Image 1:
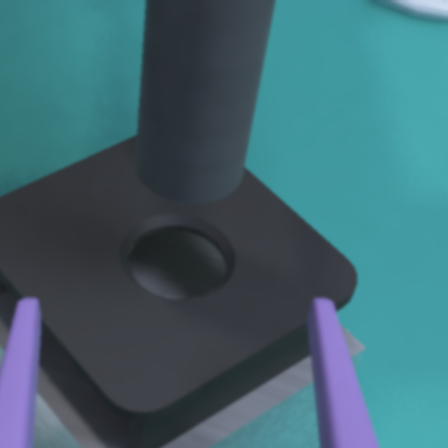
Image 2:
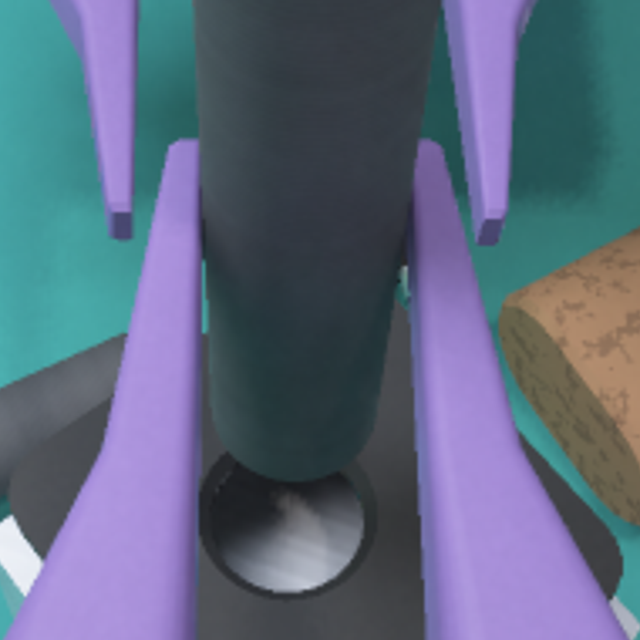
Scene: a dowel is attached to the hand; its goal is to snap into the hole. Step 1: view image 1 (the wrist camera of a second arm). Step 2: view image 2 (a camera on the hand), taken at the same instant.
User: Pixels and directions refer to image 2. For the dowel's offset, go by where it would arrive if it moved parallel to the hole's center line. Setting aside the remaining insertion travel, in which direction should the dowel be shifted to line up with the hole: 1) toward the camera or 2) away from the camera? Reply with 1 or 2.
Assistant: 1

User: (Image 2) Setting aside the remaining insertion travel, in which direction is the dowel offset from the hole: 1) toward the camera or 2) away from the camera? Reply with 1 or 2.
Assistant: 2
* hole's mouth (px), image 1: (177, 255)
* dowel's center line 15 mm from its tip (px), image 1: (201, 70)
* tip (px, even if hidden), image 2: (293, 407)
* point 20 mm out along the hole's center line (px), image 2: (292, 420)
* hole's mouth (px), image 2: (287, 512)
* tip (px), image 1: (188, 169)

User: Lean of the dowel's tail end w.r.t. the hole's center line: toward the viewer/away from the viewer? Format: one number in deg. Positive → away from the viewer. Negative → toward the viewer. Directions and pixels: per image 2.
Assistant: 0.0
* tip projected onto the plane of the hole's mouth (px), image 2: (289, 491)
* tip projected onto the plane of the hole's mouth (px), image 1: (176, 266)
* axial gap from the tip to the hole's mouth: 18 mm
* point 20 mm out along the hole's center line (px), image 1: (191, 147)
